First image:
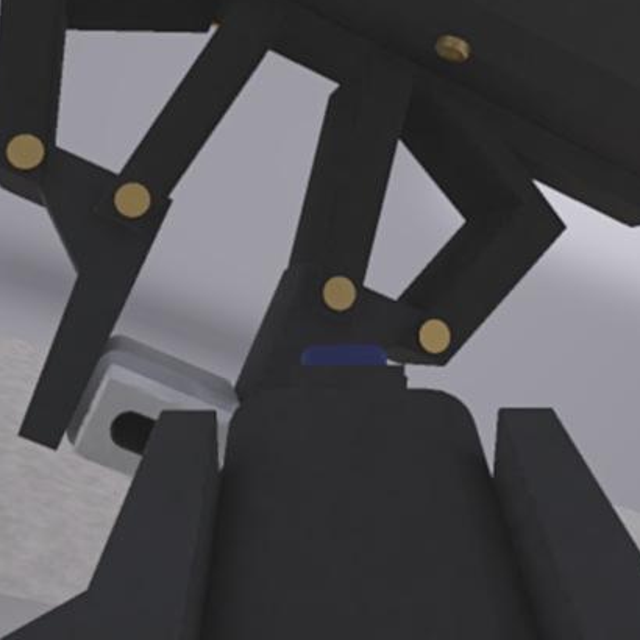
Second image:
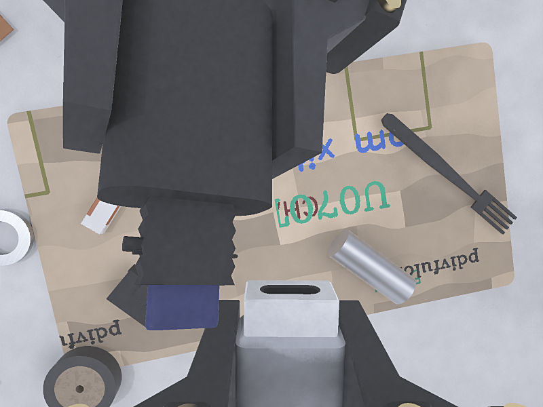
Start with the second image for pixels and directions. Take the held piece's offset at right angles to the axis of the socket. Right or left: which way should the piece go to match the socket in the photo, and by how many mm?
Right, 18.1 mm

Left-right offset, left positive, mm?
18.1 mm

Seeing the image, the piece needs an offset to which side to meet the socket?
The right

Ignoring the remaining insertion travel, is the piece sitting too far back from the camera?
No.

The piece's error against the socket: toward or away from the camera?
Toward

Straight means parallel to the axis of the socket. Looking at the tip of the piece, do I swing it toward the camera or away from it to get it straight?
Away

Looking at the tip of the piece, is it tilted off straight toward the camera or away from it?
Toward

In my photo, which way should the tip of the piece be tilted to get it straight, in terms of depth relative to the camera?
Away from the camera
